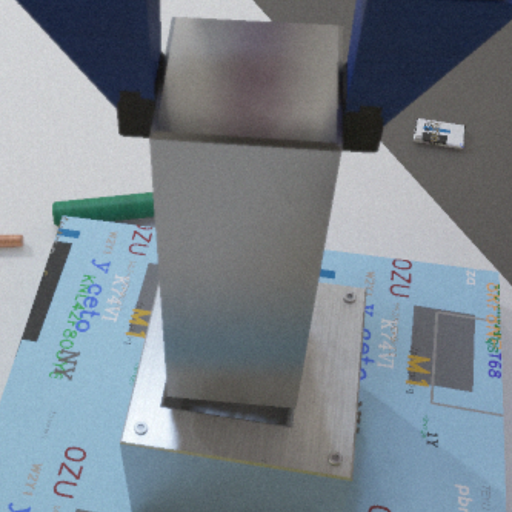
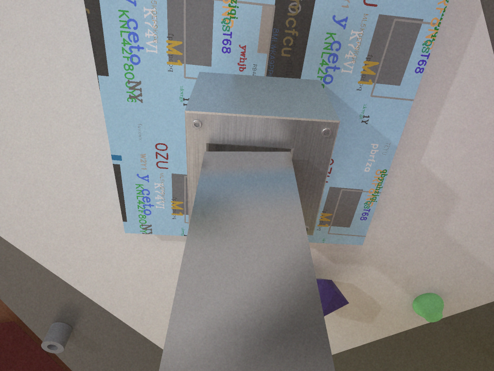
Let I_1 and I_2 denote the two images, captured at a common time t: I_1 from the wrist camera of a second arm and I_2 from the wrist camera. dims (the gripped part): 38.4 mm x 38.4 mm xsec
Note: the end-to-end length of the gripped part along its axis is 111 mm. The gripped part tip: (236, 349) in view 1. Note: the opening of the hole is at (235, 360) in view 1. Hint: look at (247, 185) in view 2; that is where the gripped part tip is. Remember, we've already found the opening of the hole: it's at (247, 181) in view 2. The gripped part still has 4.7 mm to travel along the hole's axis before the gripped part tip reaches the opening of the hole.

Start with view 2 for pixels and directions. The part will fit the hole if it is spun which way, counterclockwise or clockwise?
clockwise

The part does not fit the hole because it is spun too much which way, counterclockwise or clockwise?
counterclockwise

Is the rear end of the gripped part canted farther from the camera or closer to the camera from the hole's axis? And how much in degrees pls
0.0°
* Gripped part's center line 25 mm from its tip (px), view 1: (238, 304)
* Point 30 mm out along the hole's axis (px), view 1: (238, 307)
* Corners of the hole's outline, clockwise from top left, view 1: (185, 301), (302, 318), (289, 424), (163, 405)
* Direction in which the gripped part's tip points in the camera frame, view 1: [0.03, 0.58, 0.81]
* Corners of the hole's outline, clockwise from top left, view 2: (208, 144), (291, 149), (281, 214), (208, 210)
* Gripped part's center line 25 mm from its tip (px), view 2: (247, 218)
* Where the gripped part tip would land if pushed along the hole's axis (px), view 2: (247, 179)
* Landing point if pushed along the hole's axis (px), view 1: (235, 357)

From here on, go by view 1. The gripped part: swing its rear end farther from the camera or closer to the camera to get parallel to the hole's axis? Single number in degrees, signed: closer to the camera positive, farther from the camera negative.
0.0
